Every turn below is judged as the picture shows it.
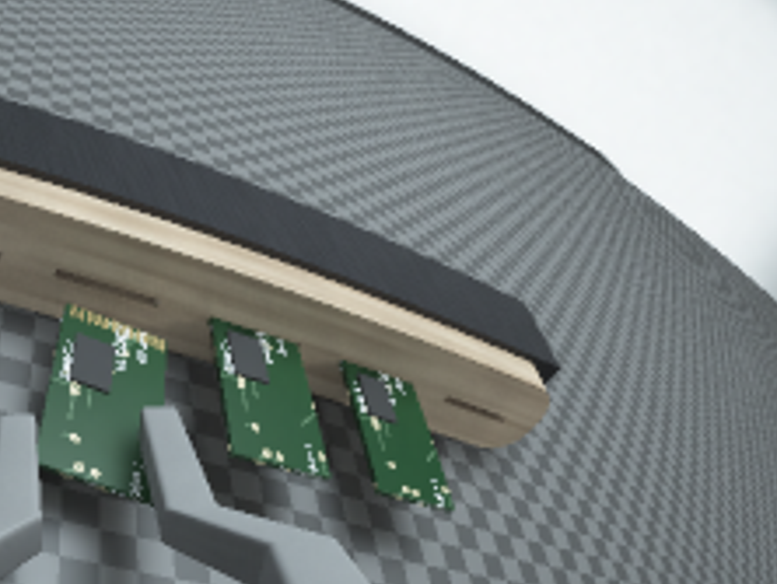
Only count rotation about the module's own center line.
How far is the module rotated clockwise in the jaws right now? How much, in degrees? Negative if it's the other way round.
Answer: 21
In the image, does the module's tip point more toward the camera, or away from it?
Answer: away
